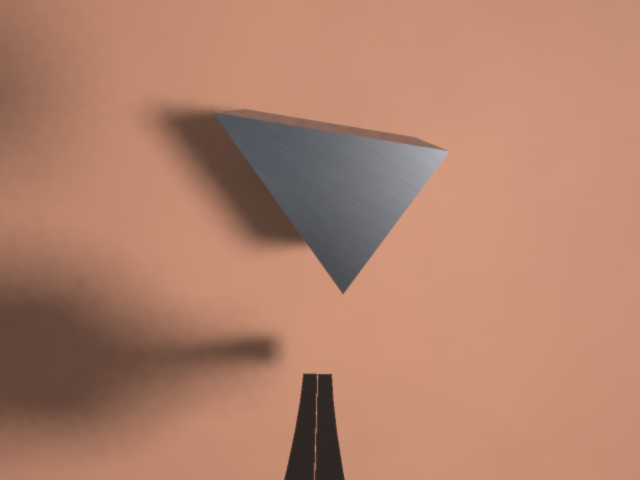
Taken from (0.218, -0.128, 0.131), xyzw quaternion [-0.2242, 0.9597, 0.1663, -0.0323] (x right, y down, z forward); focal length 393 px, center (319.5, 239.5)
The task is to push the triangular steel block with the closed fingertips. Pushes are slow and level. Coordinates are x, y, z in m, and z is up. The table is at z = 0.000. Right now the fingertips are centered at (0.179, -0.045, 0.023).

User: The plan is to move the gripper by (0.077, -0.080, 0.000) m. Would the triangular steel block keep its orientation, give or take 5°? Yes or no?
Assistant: Yes
